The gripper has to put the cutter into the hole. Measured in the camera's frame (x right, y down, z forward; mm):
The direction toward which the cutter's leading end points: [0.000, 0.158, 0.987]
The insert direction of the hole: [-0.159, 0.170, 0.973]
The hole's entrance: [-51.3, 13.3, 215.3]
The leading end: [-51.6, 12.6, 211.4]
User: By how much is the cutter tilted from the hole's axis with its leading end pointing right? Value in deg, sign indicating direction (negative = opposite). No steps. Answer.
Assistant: +9

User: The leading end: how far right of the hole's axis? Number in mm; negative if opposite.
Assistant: -0.9

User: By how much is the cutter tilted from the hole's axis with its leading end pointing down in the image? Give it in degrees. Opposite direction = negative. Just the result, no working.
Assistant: -1
